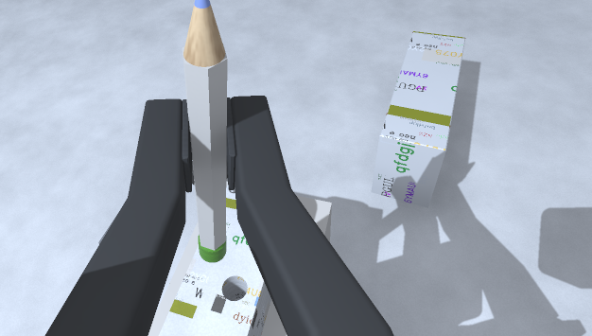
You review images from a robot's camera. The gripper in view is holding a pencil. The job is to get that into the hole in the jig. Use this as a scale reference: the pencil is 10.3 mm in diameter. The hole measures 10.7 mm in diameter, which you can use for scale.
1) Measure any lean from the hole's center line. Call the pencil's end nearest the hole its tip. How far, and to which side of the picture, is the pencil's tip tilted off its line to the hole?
7° to the left
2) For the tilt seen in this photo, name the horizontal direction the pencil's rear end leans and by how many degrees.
Right, 7°
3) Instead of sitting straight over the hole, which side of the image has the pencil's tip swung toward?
Left
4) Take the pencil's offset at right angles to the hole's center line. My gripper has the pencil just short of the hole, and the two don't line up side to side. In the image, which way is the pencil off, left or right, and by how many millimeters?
Left, 4 mm
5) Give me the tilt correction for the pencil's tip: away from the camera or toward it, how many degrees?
Toward the camera, 7°
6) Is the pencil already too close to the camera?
No
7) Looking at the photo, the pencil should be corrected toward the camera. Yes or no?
Yes
